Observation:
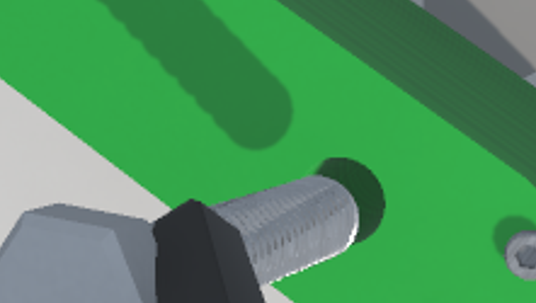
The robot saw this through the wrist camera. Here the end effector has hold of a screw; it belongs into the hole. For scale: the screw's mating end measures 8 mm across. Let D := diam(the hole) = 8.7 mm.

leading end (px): [320, 217]
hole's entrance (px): [340, 201]
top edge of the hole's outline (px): [342, 157]
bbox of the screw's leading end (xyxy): [281, 176, 359, 258]
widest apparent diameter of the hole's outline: 91 px
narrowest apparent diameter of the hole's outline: 85 px
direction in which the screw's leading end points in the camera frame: [0.51, -0.10, 0.86]
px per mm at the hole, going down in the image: 10.2
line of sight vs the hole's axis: 20°
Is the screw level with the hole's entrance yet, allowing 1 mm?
no
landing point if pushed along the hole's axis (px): [341, 202]
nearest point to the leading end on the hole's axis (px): [319, 216]
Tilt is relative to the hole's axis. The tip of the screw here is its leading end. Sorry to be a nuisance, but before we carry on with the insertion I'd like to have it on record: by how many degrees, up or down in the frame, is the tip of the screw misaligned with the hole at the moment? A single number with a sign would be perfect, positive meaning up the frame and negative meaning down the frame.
-4°
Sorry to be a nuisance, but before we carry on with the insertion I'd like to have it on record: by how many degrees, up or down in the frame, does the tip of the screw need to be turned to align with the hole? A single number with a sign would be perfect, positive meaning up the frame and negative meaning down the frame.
+4°
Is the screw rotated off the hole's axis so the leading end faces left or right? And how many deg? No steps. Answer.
right, 5°
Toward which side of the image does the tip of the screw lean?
Right
